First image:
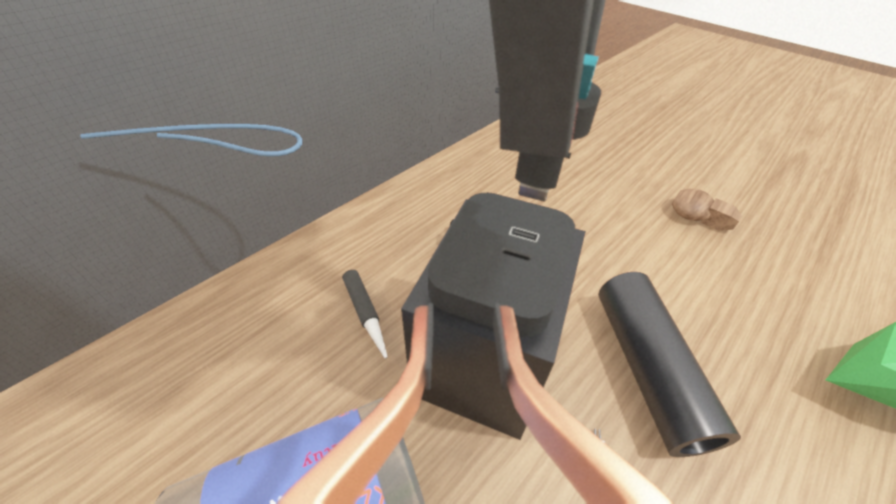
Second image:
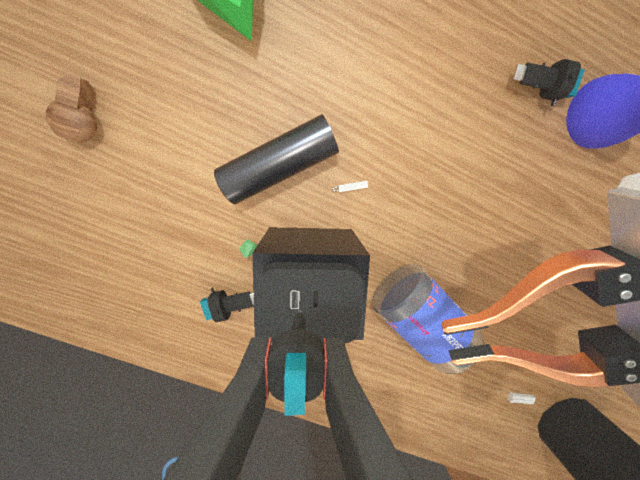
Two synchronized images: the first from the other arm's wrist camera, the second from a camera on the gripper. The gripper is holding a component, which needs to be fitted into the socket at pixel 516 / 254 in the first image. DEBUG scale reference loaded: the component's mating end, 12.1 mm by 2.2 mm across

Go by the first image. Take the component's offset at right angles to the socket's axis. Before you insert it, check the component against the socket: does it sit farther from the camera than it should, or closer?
Farther
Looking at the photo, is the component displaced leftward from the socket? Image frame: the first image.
No
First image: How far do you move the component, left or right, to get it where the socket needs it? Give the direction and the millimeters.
1.3 mm left
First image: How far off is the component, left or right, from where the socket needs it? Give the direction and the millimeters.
1.3 mm right
